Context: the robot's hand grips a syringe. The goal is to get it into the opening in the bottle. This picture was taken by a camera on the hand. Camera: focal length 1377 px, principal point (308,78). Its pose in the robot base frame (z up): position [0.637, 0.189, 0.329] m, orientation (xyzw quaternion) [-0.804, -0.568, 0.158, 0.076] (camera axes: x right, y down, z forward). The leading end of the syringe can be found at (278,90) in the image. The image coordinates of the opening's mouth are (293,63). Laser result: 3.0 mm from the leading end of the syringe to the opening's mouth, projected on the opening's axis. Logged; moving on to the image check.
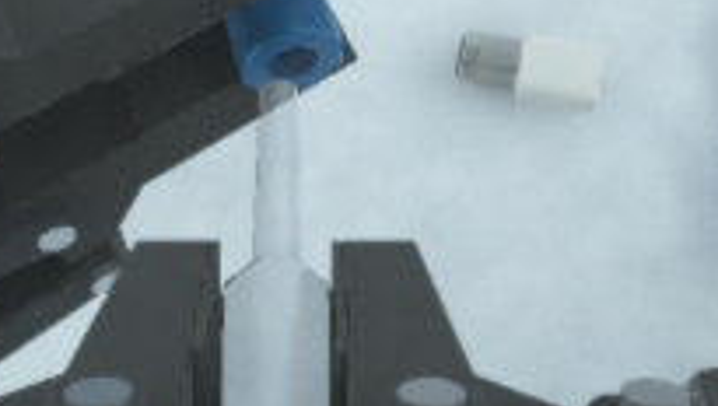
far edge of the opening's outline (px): (297,77)
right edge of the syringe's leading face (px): (297,88)
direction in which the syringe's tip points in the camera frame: [0.00, -0.83, 0.55]
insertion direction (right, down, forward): [-0.26, -0.80, 0.55]
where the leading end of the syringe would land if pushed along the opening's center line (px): (272,68)
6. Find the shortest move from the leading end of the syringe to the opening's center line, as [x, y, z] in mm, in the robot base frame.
[0.1, 2.3, -0.6]
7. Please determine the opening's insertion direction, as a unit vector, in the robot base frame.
[-0.97, 0.00, -0.23]
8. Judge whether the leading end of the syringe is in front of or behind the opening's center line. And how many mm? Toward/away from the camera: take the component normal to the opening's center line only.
0 mm
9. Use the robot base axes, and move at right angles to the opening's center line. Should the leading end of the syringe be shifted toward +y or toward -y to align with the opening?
+y
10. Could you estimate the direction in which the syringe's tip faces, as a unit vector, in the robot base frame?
[-0.93, 0.25, -0.26]
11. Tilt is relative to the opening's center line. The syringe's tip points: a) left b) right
b
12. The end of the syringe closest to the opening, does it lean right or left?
It leans right.
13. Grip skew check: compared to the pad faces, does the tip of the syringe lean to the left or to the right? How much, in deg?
0°
